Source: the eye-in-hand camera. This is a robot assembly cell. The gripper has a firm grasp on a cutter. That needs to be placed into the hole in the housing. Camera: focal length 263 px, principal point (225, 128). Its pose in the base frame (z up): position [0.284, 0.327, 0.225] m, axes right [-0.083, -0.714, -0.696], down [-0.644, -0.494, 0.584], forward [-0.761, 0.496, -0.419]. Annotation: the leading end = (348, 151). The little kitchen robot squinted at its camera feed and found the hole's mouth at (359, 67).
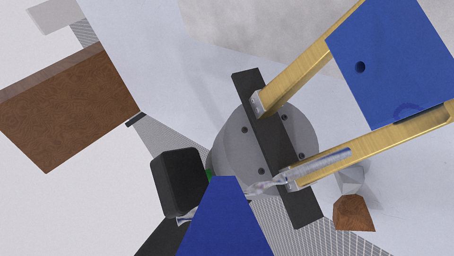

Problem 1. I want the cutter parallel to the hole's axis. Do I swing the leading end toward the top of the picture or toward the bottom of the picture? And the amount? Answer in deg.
Down, 1 deg

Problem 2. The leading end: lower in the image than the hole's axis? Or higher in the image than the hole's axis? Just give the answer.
Lower

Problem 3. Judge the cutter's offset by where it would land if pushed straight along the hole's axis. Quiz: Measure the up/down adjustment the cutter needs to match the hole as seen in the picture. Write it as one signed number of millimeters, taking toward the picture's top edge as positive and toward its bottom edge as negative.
+27.1 mm

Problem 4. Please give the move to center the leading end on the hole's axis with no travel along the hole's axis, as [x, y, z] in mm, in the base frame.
[19.4, 16.5, -10.3]

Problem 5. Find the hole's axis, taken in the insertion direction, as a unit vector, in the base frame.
[-0.24, -0.30, -0.92]

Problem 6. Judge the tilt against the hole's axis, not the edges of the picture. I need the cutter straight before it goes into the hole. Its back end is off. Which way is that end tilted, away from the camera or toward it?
Away from the camera.

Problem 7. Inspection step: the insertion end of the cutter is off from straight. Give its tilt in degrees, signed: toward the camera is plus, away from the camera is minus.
4°

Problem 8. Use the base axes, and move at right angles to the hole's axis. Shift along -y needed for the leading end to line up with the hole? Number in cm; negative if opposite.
-1.65

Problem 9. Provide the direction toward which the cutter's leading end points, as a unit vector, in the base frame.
[-0.17, -0.33, -0.93]
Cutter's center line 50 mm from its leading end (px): (218, 205)
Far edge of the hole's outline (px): (354, 69)
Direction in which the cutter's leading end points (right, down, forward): [0.89, -0.27, 0.36]
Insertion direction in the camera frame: [0.87, -0.24, 0.42]
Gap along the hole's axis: 1.33 cm
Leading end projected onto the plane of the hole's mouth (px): (372, 141)
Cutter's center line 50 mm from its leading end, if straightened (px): (221, 203)
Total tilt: 4 deg
